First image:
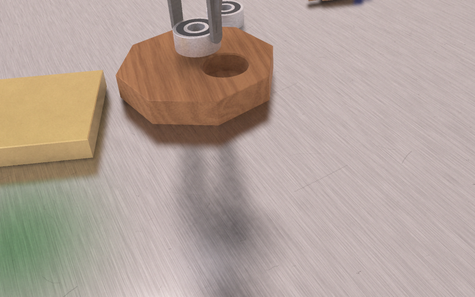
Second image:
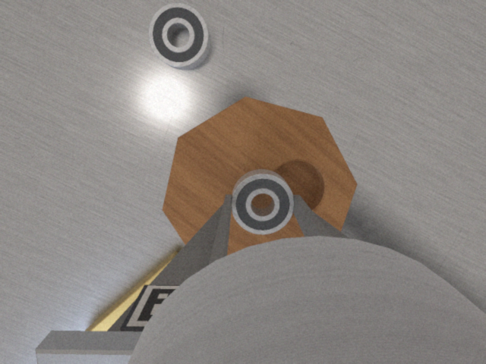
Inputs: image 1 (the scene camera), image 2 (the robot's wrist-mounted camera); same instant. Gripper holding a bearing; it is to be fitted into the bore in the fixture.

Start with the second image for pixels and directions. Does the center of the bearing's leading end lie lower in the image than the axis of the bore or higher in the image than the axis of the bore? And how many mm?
Lower, 2.8 mm

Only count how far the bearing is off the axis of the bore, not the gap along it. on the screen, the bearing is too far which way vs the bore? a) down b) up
a
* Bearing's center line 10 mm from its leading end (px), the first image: [196, 33]
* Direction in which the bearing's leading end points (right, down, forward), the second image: [0.01, -0.23, 0.97]
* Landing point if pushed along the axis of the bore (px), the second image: [260, 193]
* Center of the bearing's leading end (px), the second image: [261, 197]
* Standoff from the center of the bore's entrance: 10.0 mm
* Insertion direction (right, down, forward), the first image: [0.05, 0.78, 0.62]
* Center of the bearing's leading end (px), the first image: [198, 46]
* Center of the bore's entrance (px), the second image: [296, 189]

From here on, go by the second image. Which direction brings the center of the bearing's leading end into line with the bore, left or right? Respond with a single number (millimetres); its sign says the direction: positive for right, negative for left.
21.2

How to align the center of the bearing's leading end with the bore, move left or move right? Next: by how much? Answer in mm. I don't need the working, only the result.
Right, 21.2 mm
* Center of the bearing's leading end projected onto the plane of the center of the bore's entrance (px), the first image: [199, 58]
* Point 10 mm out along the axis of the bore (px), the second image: [299, 193]
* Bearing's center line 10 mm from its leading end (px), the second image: [262, 202]
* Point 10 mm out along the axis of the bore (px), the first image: [224, 51]
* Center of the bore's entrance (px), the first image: [225, 64]
